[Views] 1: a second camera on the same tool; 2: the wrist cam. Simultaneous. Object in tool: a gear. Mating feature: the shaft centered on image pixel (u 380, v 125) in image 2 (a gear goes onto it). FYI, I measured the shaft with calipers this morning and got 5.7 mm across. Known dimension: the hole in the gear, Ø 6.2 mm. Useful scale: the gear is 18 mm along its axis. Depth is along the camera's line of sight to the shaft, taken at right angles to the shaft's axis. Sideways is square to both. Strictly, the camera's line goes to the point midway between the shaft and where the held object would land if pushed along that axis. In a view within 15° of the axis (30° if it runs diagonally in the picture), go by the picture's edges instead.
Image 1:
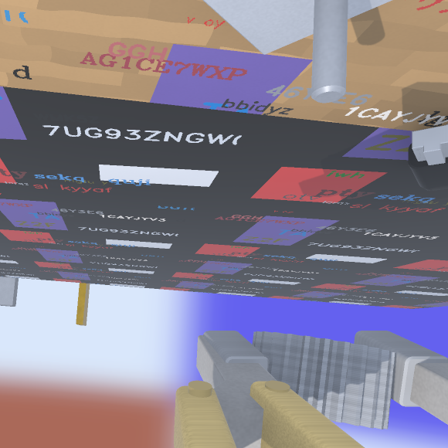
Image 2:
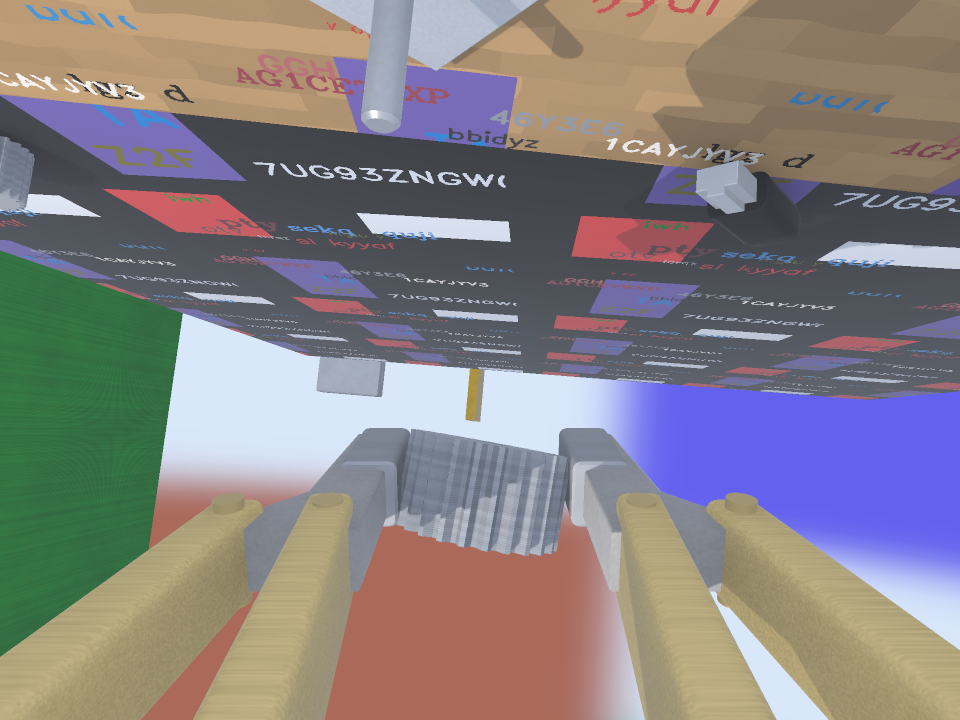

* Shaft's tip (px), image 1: (328, 97)
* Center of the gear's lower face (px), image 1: (320, 342)
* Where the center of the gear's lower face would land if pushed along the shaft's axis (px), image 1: (324, 177)
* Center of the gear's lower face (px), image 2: (491, 443)
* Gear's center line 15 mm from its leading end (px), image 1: (313, 399)
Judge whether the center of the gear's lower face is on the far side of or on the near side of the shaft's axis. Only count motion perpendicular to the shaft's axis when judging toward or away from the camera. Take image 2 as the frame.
Far side
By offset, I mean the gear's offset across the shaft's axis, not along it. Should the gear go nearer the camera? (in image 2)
Yes
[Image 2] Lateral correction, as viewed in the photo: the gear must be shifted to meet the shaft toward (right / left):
Left
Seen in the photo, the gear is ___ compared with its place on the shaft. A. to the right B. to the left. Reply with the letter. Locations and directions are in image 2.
A
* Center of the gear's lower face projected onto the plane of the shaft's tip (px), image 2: (509, 229)
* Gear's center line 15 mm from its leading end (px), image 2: (477, 517)
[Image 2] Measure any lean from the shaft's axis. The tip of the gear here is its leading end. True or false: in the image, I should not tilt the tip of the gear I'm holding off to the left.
False
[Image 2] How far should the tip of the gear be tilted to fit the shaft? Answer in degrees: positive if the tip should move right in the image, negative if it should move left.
-5°
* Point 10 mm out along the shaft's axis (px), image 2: (372, 191)
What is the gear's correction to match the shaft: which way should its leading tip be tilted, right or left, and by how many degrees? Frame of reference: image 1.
Left, 5 degrees
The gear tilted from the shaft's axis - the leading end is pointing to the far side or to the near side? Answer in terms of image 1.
Far side
